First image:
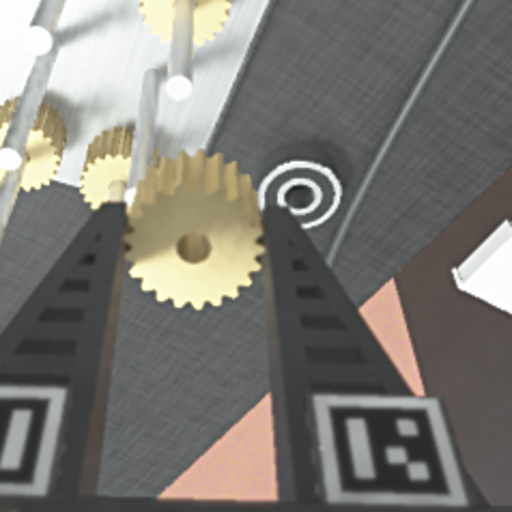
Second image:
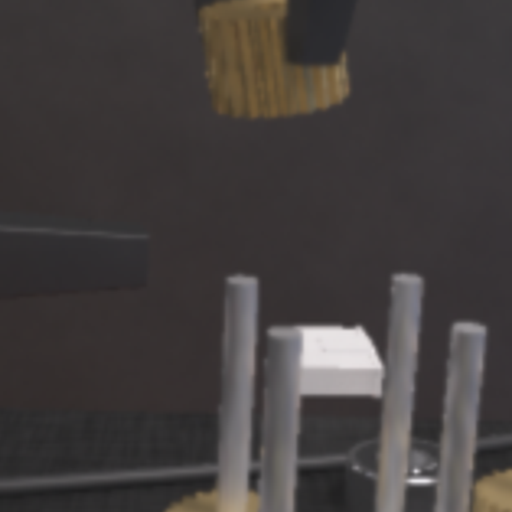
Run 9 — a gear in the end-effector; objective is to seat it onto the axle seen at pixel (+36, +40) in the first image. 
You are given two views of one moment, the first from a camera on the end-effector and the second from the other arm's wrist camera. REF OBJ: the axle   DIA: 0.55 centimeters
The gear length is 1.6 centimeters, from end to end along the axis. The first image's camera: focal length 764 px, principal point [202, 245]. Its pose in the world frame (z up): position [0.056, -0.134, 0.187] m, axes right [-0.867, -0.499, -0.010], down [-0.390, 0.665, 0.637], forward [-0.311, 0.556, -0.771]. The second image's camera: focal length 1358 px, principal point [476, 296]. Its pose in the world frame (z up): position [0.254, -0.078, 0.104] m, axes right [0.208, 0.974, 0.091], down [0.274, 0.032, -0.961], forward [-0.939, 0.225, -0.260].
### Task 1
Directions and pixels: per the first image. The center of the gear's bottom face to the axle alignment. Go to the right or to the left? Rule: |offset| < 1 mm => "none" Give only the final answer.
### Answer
left
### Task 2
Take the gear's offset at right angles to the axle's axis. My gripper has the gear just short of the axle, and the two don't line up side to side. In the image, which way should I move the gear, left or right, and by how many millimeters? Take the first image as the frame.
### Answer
Left, 36.3 mm
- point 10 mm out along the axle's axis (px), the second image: [289, 270]
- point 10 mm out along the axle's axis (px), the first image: [27, 63]
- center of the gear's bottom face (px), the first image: [195, 208]
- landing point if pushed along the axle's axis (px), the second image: [271, 270]
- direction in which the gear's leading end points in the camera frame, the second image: [0.07, 0.92, 0.39]
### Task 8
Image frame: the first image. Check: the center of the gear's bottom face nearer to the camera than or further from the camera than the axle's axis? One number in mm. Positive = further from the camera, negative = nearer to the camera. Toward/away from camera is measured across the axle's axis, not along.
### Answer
+10.8
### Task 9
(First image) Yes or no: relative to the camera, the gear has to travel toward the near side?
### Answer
Yes
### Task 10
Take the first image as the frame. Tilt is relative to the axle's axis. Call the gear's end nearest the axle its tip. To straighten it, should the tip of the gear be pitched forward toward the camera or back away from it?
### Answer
The tip should be pitched forward toward the camera.
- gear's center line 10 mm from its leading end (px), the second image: [273, 42]
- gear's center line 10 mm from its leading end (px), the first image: [194, 232]
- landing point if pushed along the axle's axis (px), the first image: [197, 123]
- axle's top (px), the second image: [285, 332]
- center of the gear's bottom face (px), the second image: [280, 99]
